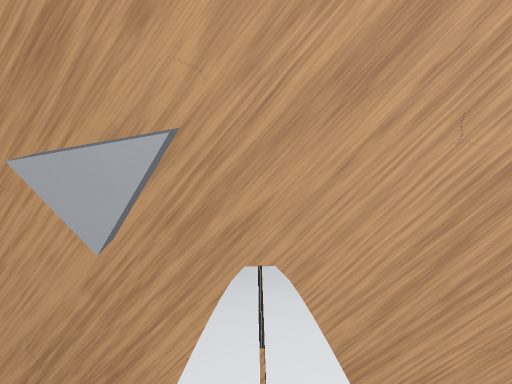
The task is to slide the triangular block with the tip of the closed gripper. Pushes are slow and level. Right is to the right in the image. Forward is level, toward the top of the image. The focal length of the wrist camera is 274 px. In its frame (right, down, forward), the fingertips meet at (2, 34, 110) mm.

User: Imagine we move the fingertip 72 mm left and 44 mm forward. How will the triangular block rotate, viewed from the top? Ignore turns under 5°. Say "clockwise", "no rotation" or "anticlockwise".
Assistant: clockwise

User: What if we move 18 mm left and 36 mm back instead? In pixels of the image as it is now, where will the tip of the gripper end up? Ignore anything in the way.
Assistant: (218, 344)

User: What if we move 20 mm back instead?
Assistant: (260, 316)

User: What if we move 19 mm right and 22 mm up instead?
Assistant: (319, 318)
